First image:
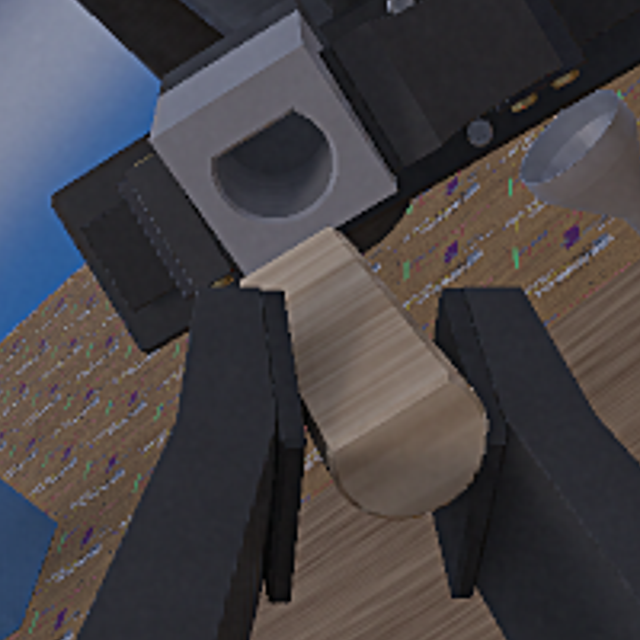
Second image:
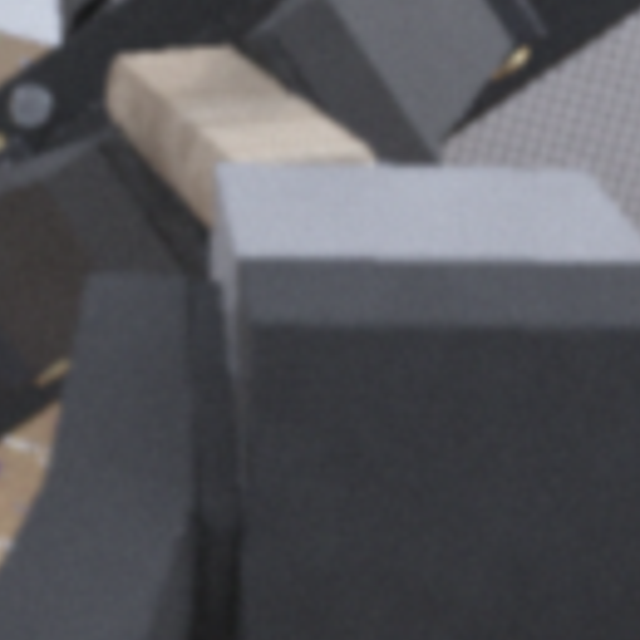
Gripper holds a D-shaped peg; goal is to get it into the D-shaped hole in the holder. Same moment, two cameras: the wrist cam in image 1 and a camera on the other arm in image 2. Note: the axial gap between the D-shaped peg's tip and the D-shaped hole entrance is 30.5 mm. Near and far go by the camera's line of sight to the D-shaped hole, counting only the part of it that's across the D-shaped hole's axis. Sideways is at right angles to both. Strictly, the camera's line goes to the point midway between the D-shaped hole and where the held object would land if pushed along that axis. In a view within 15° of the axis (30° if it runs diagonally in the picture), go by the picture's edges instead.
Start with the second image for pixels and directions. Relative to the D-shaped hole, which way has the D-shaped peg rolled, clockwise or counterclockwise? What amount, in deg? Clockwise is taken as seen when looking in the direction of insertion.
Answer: 4° clockwise
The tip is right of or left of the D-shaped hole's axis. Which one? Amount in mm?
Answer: 1.9 mm left
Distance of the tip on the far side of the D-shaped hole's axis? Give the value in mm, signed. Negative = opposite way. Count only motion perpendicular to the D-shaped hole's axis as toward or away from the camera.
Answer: 0.2
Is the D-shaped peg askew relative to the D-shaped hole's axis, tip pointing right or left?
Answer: Right
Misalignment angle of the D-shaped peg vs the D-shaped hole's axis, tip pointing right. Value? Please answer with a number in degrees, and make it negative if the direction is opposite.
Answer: 11
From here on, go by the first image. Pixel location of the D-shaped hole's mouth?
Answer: (274, 165)
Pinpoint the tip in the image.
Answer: (300, 281)
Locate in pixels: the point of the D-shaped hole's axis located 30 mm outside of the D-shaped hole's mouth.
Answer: (279, 279)
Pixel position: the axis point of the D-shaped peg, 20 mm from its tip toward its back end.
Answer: (355, 363)
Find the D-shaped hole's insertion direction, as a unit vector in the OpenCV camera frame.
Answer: [0.02, -0.44, 0.90]
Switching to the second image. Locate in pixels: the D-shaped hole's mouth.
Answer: (391, 343)
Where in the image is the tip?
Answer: (303, 201)
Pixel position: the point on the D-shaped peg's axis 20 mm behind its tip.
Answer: (223, 132)
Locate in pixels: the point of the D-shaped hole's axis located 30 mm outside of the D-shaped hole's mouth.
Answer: (329, 190)
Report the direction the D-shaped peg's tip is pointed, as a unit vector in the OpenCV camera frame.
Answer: [0.23, 0.30, -0.92]
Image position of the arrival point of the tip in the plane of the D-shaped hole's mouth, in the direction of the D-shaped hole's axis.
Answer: (360, 359)
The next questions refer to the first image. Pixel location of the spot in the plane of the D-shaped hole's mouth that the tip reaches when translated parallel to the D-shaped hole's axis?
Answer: (292, 164)
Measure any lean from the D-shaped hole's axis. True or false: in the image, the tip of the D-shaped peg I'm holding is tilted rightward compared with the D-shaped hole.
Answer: False
